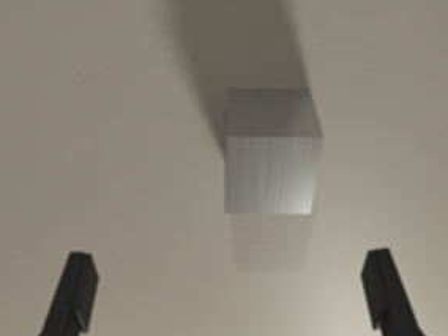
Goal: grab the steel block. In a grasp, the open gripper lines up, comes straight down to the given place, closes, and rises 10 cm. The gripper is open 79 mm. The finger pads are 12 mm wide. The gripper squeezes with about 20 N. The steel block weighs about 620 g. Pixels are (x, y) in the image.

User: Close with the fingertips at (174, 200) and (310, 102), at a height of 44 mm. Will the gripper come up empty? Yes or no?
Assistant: Yes
